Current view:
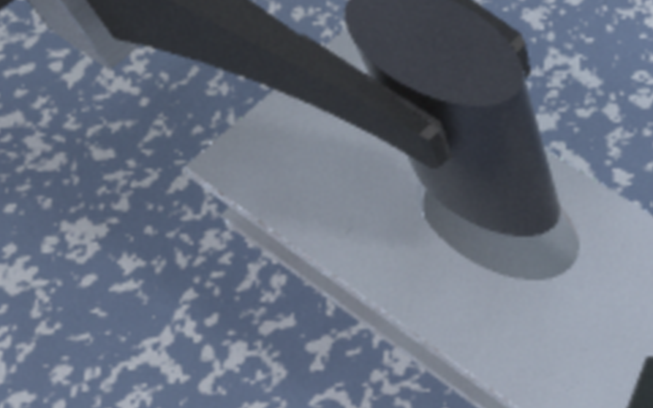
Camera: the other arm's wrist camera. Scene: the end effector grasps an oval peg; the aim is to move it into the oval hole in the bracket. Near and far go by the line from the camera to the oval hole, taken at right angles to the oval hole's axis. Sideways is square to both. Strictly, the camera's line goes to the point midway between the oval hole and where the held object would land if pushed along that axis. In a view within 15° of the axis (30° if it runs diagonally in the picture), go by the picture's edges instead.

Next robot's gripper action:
It's lined up and straight, so guide it straight in.
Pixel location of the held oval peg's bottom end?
[483, 180]
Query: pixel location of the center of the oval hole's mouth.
[497, 217]
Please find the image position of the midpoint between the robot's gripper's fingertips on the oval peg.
[482, 104]
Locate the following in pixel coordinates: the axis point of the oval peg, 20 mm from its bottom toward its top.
[462, 122]
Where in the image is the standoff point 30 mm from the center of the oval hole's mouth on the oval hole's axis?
[466, 136]
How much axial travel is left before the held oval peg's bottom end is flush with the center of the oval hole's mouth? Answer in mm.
14.8 mm
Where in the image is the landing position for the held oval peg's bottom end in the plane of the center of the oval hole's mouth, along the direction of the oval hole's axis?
[498, 217]
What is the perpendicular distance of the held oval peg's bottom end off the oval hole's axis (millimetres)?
0.3 mm
